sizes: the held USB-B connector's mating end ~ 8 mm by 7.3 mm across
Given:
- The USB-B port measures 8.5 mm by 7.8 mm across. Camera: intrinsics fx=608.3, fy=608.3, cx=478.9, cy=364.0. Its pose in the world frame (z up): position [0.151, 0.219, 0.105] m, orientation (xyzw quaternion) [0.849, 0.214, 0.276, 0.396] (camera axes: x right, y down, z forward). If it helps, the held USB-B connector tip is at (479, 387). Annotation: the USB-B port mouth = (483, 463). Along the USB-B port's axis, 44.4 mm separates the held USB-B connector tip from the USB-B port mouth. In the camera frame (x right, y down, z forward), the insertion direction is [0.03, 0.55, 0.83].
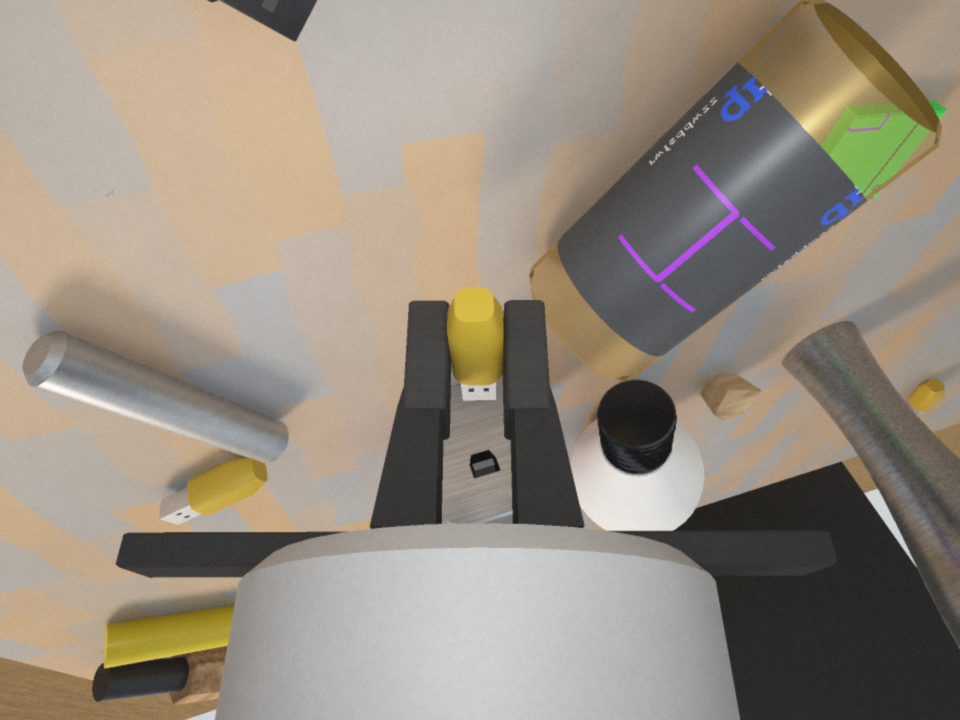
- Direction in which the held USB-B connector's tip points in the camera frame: [0.03, 0.49, 0.87]
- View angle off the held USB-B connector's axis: 27°
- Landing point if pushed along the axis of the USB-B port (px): (483, 462)

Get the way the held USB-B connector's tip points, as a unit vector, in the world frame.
[0.65, -0.76, -0.07]

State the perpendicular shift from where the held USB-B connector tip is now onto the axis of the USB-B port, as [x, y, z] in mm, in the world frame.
[0.0, 0.0, 0.1]

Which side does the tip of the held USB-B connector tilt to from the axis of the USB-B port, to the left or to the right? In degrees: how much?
0°

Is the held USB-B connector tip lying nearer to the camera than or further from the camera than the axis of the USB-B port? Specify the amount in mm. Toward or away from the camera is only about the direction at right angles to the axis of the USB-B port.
0.1 mm further

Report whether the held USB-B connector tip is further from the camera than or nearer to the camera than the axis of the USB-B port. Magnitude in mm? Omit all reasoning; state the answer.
0.1 mm further

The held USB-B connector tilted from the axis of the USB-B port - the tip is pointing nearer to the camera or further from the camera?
Further

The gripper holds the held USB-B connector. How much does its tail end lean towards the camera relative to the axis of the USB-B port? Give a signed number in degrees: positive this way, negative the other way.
4

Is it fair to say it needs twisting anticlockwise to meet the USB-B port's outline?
Yes
